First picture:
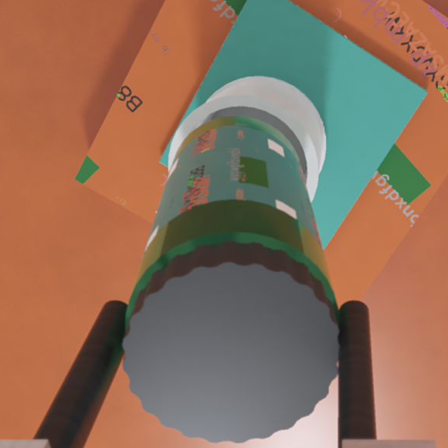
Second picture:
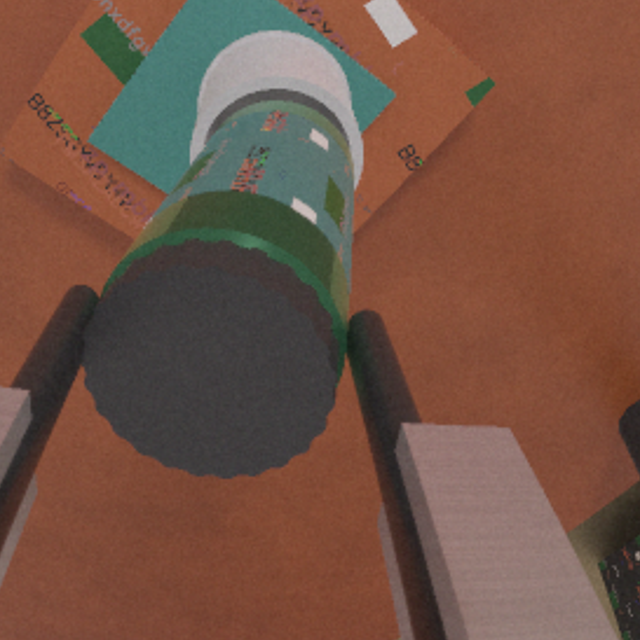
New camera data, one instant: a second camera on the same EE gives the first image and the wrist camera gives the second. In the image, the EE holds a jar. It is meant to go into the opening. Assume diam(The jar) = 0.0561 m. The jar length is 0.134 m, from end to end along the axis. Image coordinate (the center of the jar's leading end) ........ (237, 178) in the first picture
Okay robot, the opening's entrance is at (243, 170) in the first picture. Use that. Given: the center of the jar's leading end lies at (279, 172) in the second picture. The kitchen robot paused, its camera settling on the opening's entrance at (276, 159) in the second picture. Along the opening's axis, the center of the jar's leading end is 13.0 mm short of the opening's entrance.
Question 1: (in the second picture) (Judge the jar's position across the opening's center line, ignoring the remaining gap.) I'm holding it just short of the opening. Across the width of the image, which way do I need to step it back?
To the left.
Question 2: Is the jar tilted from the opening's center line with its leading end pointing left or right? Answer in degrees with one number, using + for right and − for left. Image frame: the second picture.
7.1
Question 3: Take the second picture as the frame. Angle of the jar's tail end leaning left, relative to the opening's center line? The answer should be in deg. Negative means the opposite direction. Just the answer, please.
7.1
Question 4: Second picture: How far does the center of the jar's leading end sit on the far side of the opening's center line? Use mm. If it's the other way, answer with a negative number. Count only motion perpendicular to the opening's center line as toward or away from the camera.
-0.2
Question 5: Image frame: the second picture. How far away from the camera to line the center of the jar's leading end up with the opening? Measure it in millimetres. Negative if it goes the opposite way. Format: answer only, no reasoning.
0.2
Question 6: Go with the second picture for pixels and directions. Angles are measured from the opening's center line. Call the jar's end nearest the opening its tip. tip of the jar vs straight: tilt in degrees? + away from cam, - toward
+6.6°
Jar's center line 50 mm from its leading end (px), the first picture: (236, 224)
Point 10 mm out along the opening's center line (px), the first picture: (240, 176)
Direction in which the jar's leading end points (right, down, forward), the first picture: [-0.14, -0.41, 0.90]
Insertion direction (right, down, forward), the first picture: [0.00, -0.32, 0.95]
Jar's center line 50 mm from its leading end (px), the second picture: (261, 223)
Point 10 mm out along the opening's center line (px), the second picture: (277, 169)
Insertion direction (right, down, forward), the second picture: [0.04, -0.54, 0.84]
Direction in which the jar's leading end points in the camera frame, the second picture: [0.17, -0.44, 0.88]
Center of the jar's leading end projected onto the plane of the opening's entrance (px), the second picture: (278, 158)
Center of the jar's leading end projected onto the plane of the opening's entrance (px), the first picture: (242, 171)
